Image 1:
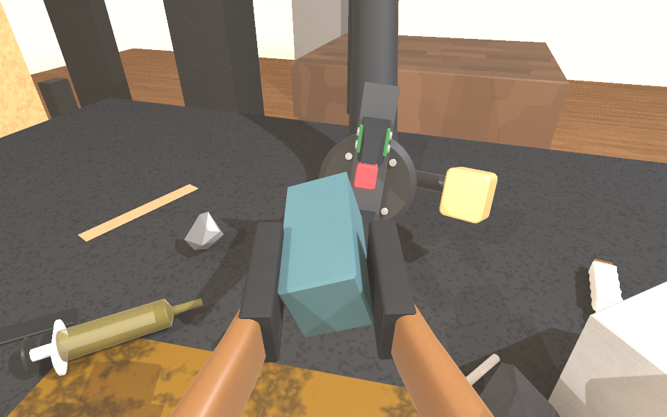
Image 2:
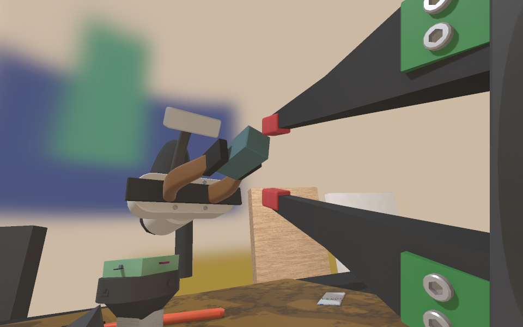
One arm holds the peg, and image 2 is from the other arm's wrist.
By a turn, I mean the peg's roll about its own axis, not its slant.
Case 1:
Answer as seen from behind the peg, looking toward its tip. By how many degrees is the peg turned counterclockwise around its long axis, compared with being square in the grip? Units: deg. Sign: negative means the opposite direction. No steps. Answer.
16.5
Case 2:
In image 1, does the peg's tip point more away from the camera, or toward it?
away
